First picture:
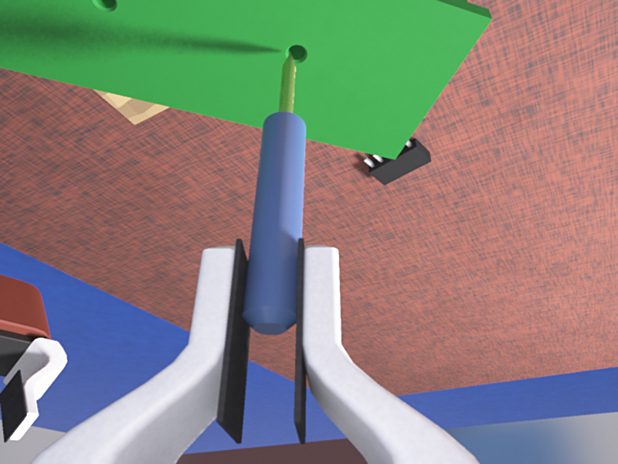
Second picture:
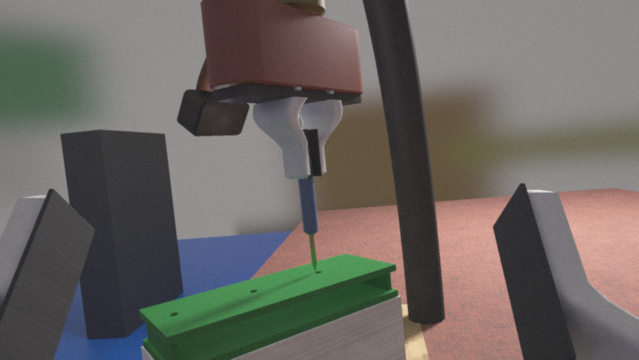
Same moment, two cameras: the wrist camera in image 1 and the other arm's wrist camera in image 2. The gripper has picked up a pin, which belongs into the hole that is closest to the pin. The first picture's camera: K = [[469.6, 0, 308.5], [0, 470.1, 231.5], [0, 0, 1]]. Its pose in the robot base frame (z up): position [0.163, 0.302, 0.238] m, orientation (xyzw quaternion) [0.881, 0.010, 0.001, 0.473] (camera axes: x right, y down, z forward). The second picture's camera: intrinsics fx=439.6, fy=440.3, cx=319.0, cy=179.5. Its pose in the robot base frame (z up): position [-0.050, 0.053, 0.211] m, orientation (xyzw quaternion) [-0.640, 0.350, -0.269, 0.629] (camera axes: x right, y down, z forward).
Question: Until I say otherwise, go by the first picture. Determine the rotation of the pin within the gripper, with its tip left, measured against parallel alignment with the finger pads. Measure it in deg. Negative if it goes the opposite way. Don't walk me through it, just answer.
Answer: -1

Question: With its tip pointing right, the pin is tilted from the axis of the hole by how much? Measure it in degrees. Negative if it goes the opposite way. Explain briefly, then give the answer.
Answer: Tip at (289, 55)
50 mm back along its center line: (277, 219)
If it were straight, that would be at (281, 219)
The difference has a component of 4.0 px left
At about 5.24 px/mm, that's 4.0 / 5.24 = 0.8 mm
Its rear end leans asin(0.8 / 50) = 1° that way, so its tip points right
Answer: 1
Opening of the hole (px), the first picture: (296, 54)
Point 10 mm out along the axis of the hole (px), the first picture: (295, 80)
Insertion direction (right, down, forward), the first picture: [0.01, -0.83, 0.55]
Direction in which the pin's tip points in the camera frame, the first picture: [0.02, -0.83, 0.55]
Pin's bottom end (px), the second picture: (315, 270)
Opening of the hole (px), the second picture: (317, 272)
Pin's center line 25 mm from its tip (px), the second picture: (311, 231)
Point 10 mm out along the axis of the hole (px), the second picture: (316, 256)
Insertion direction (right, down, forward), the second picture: [0.09, 0.99, 0.06]
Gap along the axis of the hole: 1.3 mm
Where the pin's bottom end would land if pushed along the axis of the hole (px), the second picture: (315, 272)
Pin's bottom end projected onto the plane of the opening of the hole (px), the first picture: (289, 51)

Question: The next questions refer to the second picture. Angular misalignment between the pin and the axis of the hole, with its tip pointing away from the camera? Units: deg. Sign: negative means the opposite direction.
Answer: 1
